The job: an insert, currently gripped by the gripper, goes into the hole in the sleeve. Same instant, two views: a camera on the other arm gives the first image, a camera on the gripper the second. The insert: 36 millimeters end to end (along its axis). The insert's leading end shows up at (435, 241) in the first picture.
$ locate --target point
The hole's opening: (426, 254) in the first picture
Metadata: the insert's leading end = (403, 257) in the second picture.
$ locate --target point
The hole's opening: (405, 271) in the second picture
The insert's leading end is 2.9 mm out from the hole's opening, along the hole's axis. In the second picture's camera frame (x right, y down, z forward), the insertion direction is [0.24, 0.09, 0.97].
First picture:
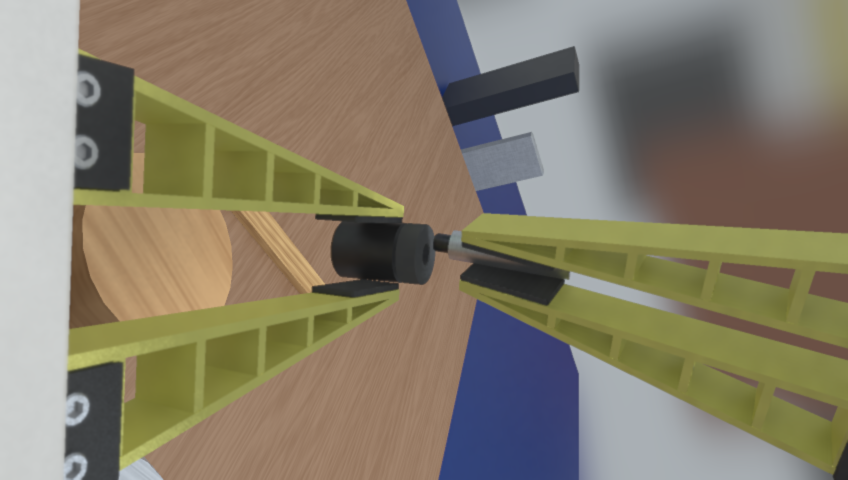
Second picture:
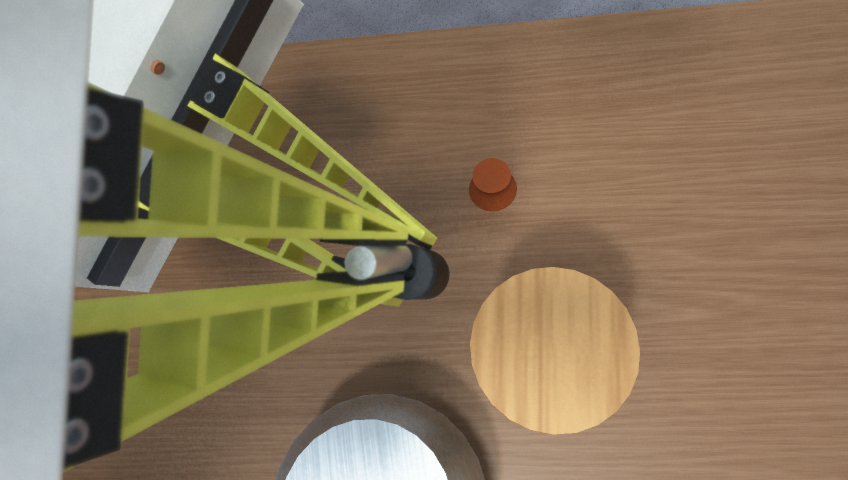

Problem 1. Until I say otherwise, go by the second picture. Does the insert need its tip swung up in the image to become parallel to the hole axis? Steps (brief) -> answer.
Tip at (403, 257)
30 mm back along its center line: (368, 261)
If it were straight, that would be at (370, 249)
The difference has a component of 12.2 px down in the image
At about 4.08 px/mm, that's 12.2 / 4.08 = 3.0 mm
Its rear end leans asin(3.0 / 30) = 6° that way, so its tip points up in the image
Answer: no
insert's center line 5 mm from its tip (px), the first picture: (453, 244)
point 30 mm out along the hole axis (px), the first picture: (536, 263)
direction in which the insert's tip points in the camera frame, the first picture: [-0.95, -0.16, 0.29]
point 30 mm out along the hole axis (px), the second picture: (372, 267)
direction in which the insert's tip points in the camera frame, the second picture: [0.25, -0.01, 0.97]
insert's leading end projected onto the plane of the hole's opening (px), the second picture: (406, 257)
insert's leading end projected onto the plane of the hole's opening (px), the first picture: (425, 241)
